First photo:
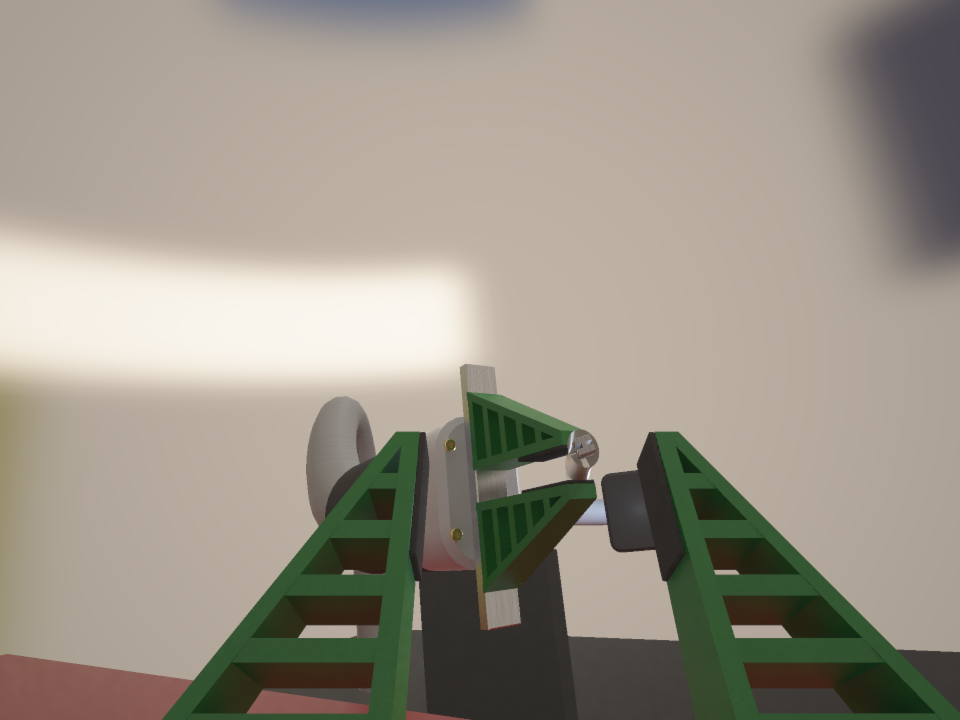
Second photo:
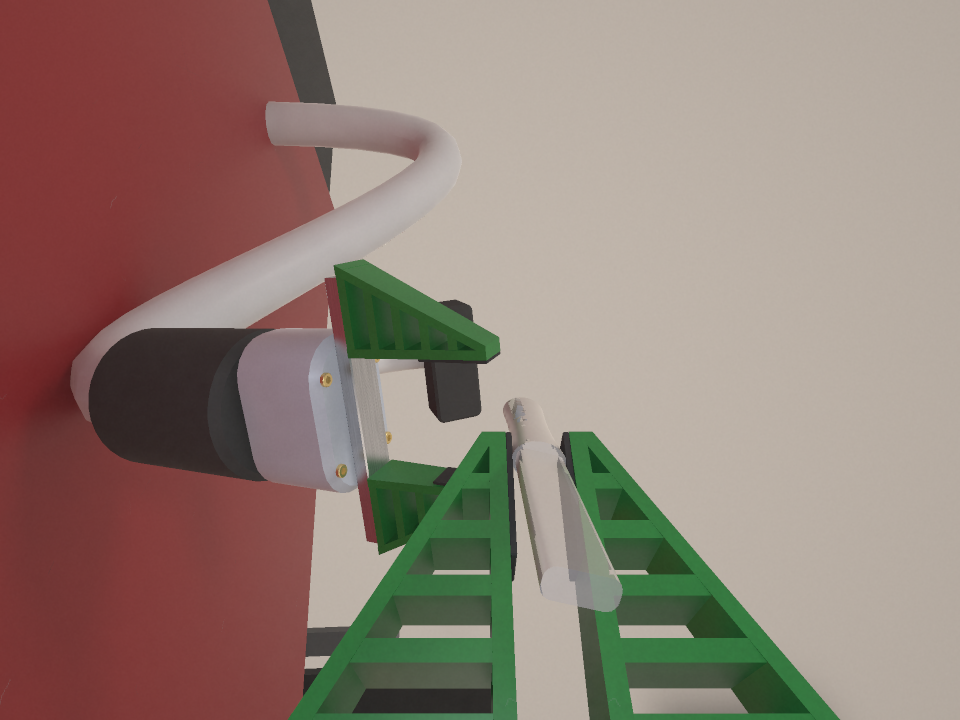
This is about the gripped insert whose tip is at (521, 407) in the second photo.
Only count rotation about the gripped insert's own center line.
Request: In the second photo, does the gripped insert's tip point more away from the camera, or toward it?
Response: Away
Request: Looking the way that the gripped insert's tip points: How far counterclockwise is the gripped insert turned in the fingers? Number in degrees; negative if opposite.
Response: -13
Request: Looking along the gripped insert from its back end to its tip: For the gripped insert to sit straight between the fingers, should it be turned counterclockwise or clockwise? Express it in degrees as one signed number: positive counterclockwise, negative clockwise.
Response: 13
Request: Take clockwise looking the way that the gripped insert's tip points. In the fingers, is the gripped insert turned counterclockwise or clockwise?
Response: Clockwise
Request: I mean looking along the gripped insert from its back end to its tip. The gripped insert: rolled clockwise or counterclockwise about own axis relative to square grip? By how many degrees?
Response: Clockwise, 13°
